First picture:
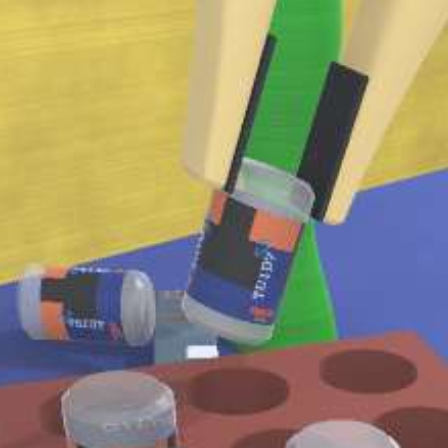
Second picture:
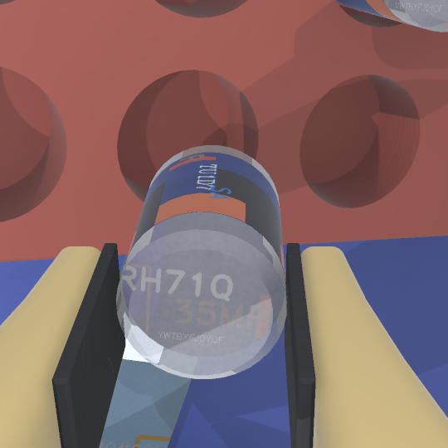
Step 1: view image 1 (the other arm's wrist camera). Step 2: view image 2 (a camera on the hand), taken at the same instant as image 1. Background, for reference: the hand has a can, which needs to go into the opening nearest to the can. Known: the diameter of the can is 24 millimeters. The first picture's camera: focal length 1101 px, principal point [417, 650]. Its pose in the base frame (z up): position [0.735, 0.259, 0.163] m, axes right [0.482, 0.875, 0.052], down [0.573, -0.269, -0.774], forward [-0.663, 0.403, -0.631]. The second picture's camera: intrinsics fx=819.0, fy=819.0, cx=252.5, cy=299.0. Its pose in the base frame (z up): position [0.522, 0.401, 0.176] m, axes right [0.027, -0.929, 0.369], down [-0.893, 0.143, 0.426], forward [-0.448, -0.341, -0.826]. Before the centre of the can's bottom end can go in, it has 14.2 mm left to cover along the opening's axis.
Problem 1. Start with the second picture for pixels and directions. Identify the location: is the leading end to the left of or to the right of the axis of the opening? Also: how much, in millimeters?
left, 0.3 mm
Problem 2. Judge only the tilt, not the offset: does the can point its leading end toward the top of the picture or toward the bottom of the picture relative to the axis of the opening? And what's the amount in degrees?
up, 1°
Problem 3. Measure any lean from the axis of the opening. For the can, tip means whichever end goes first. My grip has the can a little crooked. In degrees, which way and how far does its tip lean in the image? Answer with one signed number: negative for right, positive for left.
-22°
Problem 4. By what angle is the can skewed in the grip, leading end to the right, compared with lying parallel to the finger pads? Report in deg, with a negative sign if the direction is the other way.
0
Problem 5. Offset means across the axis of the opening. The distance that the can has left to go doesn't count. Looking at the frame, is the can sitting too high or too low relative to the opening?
Too low
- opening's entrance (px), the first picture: [236, 390]
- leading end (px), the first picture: [224, 328]
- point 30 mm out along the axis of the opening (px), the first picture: [230, 278]
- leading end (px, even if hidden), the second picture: [213, 205]
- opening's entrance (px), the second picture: [190, 145]
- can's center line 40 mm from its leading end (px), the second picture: [201, 312]
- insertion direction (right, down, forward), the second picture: [-0.37, -0.43, 0.83]
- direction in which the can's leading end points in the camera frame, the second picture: [0.00, -0.47, 0.88]
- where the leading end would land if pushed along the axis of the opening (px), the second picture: [189, 181]
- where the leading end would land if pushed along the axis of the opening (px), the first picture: [227, 378]
